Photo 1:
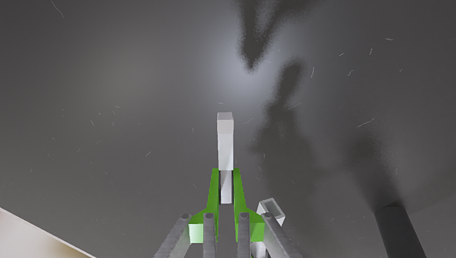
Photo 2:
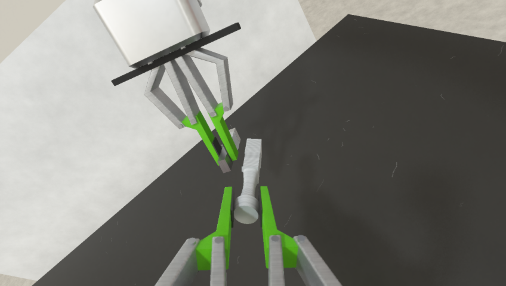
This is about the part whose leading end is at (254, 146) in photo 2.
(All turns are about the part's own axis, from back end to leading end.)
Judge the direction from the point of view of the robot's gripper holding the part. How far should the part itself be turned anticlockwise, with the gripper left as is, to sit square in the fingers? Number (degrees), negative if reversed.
-2

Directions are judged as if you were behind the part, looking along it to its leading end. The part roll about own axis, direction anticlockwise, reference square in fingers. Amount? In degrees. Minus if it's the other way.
2
